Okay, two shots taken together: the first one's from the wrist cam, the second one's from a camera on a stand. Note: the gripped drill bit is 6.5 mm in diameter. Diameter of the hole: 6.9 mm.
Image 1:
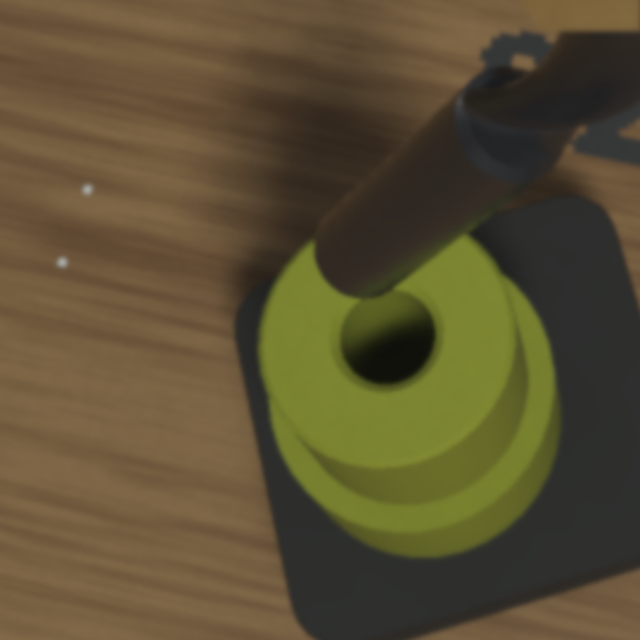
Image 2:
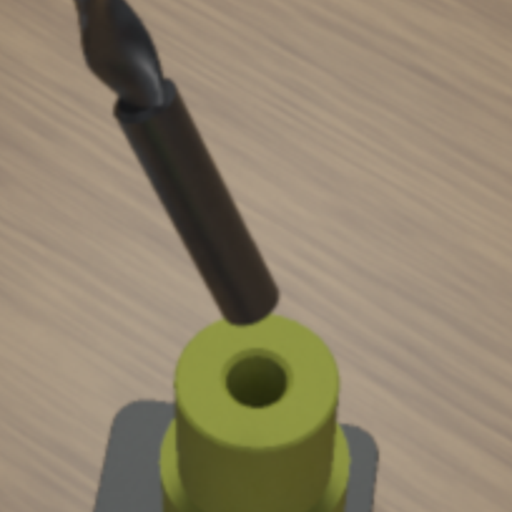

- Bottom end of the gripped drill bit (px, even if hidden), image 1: (359, 252)
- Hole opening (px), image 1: (386, 334)
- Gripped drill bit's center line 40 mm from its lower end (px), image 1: (588, 59)
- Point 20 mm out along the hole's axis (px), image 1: (351, 262)
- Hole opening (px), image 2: (256, 378)
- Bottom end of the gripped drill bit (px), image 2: (252, 307)
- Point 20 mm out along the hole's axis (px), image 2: (259, 271)
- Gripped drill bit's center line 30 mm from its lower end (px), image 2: (139, 91)
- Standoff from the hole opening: 16.0 mm
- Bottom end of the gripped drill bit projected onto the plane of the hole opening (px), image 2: (251, 391)
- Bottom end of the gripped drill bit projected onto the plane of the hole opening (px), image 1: (387, 310)
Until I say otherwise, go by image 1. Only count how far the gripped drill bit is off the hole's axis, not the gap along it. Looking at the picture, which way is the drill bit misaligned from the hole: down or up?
Up
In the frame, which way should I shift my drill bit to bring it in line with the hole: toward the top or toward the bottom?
bottom
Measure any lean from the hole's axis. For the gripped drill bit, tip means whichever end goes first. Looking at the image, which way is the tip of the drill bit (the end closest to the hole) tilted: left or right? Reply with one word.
left
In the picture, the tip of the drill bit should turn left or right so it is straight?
right
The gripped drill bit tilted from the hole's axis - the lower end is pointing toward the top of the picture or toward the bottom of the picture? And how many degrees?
0°
